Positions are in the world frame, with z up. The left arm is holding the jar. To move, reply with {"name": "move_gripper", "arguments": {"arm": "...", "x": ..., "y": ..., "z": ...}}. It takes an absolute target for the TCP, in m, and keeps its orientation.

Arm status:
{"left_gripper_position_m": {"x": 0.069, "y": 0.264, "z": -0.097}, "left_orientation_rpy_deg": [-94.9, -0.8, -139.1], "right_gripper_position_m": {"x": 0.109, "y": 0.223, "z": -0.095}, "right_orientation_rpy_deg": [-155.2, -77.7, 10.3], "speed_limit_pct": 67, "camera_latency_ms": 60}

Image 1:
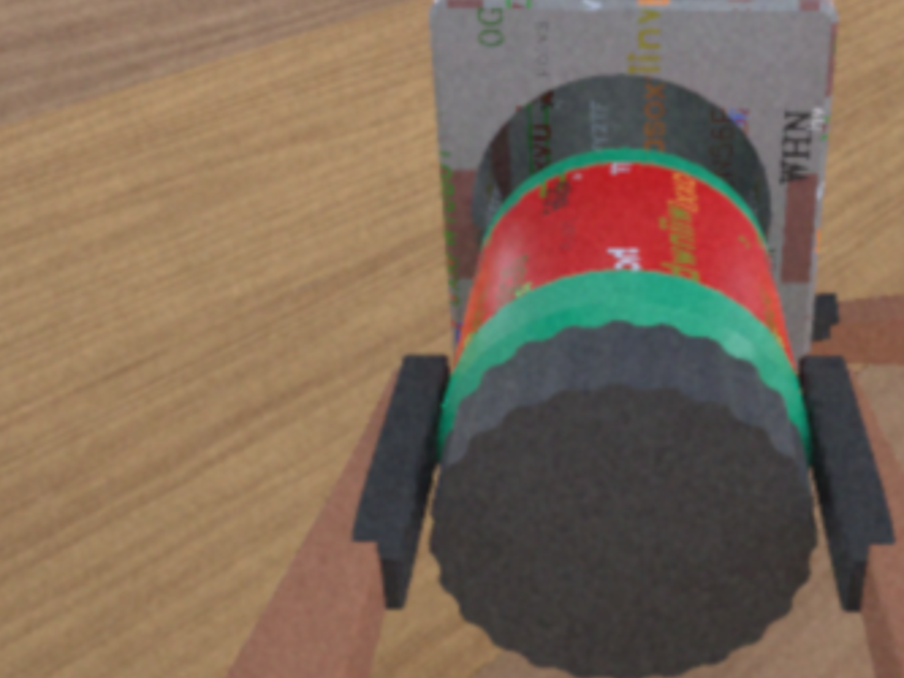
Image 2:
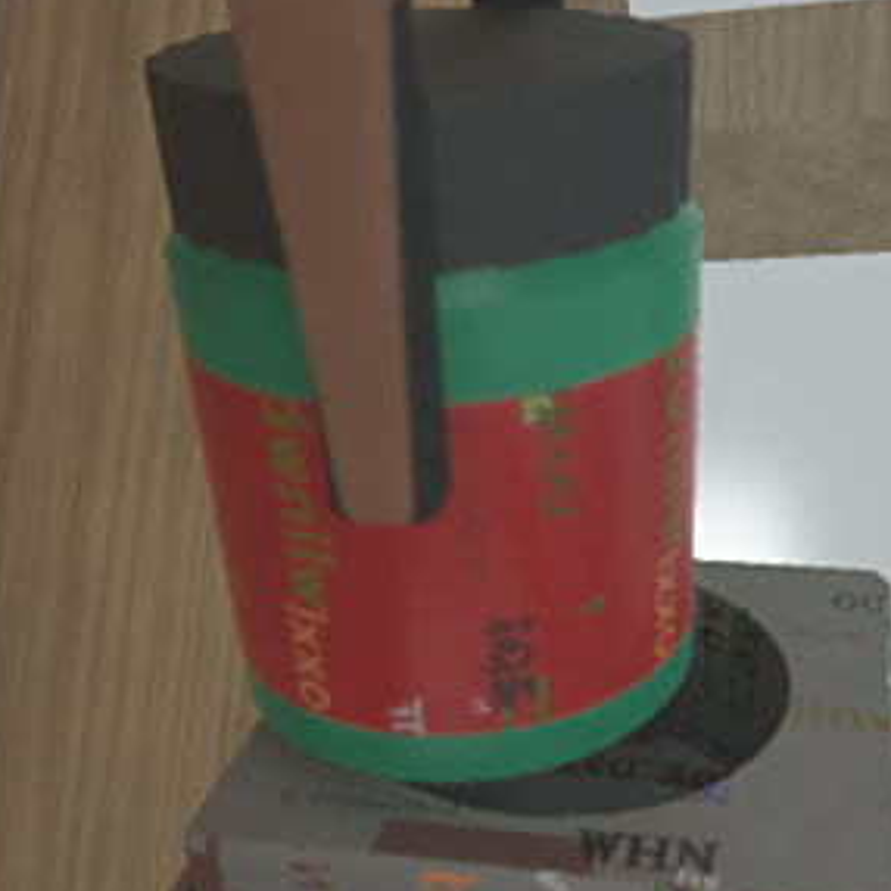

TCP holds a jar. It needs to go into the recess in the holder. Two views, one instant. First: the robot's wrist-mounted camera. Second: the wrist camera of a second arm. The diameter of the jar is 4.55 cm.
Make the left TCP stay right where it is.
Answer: {"name": "move_gripper", "arguments": {"arm": "left", "x": 0.069, "y": 0.264, "z": -0.097}}

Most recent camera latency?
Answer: 60 ms
